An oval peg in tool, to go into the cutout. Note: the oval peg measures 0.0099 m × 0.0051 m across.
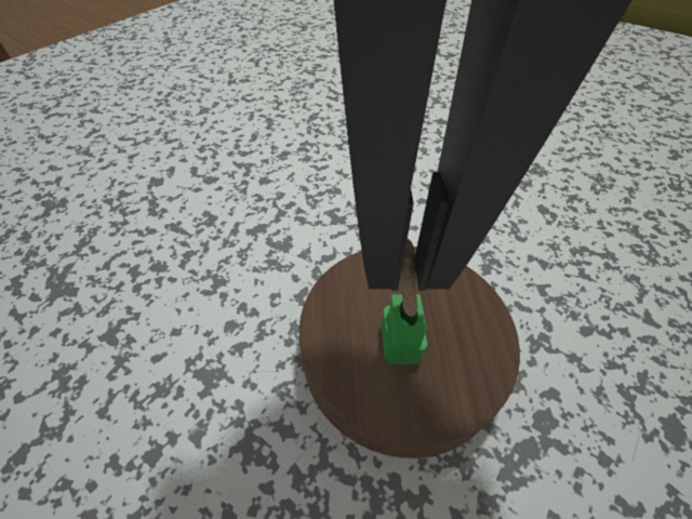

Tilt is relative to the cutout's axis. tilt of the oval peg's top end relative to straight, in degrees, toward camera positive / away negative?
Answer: -2°

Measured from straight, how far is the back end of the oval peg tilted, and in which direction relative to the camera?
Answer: 2°, away from the camera

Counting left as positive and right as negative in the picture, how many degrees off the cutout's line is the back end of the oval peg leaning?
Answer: 12°

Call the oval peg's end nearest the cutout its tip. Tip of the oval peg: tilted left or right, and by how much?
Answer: Right by 12°

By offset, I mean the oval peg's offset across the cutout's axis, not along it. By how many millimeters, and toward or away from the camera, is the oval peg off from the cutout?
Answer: 1.0 mm away from the camera.

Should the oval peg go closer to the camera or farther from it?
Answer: Closer
